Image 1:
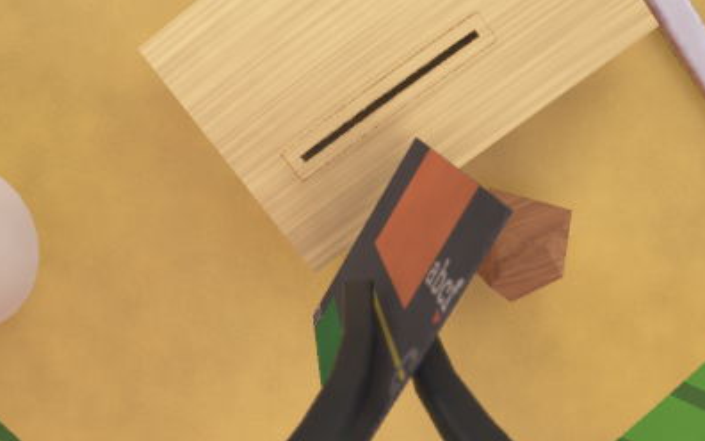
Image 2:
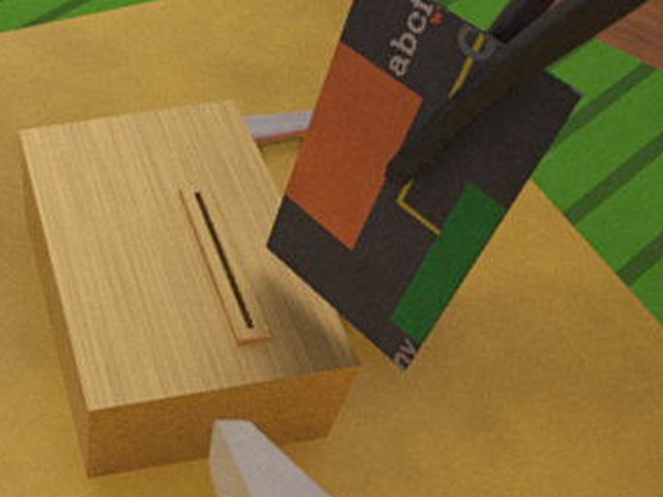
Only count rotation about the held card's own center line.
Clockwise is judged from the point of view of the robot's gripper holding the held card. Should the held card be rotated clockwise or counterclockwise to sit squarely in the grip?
Counterclockwise
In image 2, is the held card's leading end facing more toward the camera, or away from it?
Away
